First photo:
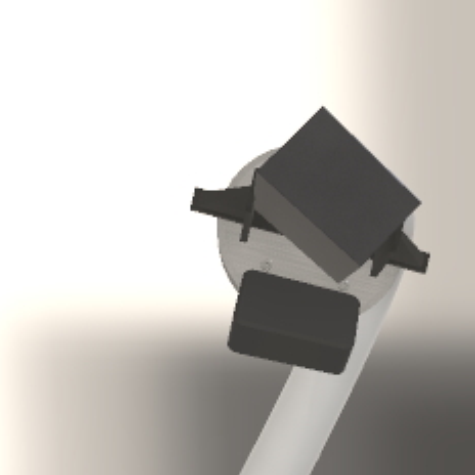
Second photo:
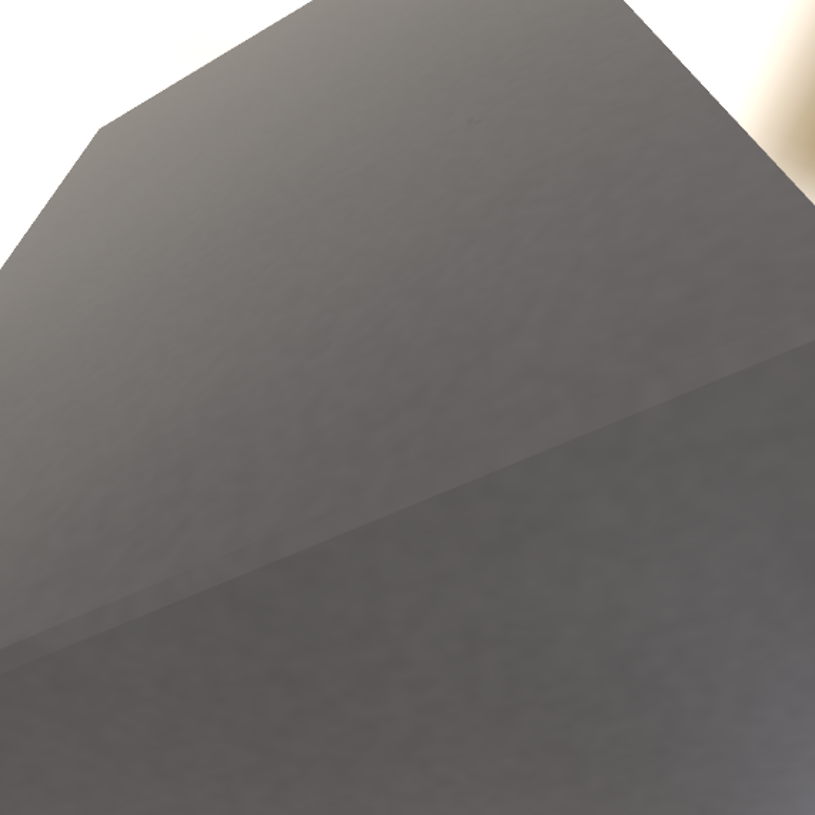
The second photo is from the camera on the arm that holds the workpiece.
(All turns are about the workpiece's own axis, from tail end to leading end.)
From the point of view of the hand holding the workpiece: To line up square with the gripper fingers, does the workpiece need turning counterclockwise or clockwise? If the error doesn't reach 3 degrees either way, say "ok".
clockwise

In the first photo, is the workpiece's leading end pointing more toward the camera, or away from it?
toward

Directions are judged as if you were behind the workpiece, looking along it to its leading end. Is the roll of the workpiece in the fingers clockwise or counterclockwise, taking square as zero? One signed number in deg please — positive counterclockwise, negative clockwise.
29

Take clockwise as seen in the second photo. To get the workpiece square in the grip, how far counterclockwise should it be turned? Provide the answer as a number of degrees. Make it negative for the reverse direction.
-29

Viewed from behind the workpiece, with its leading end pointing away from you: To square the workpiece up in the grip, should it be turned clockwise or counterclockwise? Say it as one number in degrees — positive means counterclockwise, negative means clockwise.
-29
